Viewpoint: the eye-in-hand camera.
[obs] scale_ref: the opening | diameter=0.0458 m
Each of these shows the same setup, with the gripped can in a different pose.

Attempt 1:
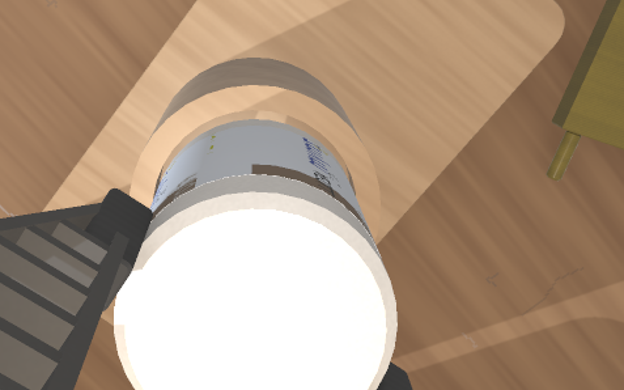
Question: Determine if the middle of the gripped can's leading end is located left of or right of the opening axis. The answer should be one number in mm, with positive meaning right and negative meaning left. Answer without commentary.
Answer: 0.0
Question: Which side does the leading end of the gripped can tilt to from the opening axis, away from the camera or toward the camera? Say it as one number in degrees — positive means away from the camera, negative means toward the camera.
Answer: 0
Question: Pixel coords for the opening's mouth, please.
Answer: (254, 212)
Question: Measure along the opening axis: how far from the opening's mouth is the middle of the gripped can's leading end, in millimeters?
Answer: 3.3 mm

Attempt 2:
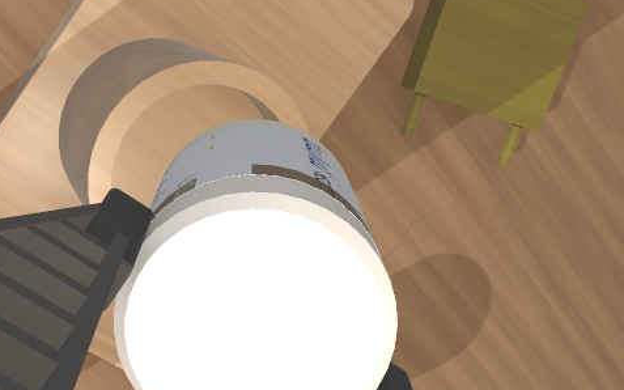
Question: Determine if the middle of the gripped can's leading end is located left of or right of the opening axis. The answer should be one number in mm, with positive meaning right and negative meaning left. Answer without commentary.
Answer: 4.8
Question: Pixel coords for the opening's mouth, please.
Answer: (206, 181)
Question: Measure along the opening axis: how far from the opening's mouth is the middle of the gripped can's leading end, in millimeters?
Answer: 20.8 mm

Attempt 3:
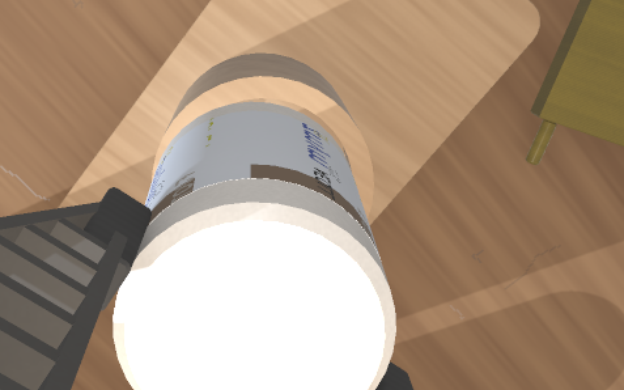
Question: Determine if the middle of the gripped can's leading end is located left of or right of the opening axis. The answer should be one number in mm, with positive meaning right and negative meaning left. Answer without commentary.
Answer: -2.4
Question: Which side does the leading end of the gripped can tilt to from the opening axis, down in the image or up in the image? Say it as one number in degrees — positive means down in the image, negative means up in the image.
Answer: -5
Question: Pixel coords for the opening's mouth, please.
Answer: (262, 189)
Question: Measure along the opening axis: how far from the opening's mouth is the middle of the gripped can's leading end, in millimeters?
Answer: 29.7 mm

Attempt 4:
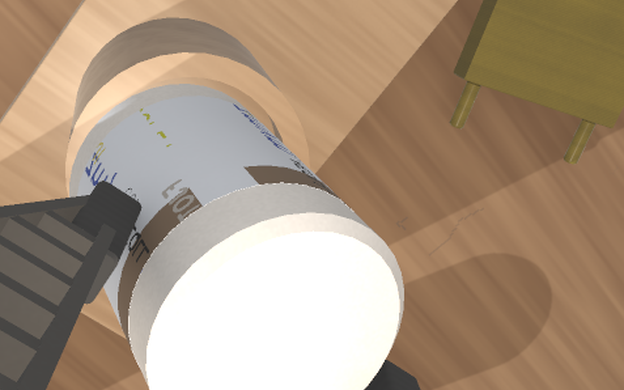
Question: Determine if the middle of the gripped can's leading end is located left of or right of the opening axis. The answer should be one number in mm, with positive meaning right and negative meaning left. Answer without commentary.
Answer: -4.3
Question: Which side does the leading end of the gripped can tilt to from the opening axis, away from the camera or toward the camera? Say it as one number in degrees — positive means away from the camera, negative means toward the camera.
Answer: -9
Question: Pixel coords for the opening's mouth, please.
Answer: (190, 176)
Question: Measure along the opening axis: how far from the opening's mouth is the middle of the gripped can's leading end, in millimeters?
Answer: 15.1 mm

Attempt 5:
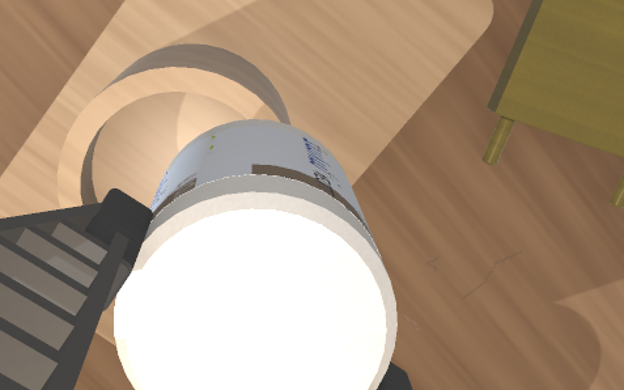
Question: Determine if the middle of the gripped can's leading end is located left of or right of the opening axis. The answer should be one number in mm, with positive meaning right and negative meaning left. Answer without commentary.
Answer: 17.5
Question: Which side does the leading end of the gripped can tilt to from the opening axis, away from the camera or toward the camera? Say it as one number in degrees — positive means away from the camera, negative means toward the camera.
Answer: 0
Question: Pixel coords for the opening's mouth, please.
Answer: (179, 191)
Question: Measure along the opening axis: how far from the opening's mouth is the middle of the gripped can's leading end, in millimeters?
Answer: 10.1 mm

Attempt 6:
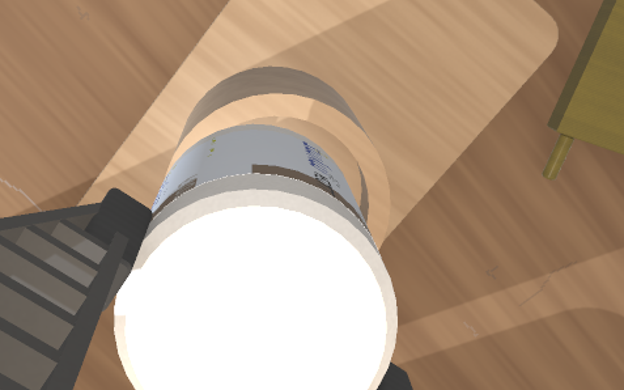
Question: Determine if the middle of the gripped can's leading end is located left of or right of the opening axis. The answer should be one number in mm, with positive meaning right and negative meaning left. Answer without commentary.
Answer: -5.0
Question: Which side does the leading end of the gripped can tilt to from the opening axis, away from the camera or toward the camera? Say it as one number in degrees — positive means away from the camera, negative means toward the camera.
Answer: 1
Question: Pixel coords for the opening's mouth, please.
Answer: (275, 208)
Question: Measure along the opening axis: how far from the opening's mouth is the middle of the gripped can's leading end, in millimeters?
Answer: 21.7 mm

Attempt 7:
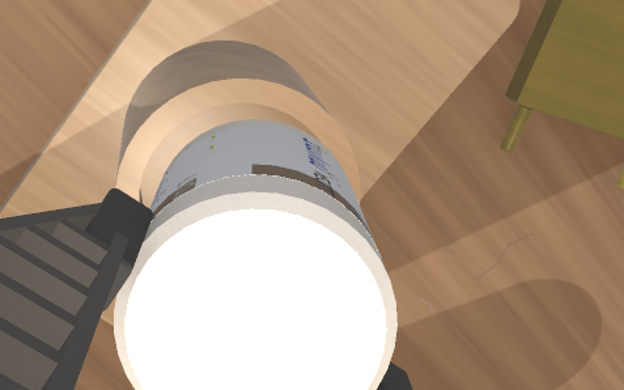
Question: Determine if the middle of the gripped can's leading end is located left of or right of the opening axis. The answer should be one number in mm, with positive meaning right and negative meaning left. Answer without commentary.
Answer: 2.4
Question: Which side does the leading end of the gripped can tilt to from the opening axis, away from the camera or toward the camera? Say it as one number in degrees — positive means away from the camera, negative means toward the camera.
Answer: 5
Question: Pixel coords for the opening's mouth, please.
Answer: (239, 201)
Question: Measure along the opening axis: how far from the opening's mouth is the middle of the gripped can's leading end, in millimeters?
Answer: 8.5 mm

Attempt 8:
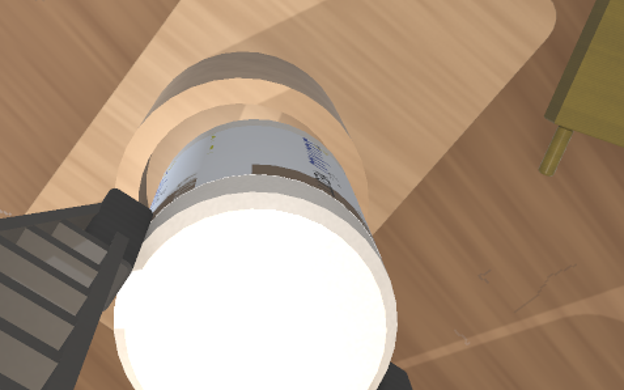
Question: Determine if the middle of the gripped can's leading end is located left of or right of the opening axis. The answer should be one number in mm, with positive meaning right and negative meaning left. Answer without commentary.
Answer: 3.0
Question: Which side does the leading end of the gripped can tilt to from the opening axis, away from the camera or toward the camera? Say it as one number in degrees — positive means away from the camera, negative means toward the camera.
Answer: 0
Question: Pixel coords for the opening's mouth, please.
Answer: (241, 207)
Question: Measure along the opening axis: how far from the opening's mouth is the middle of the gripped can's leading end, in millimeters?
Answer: 1.8 mm
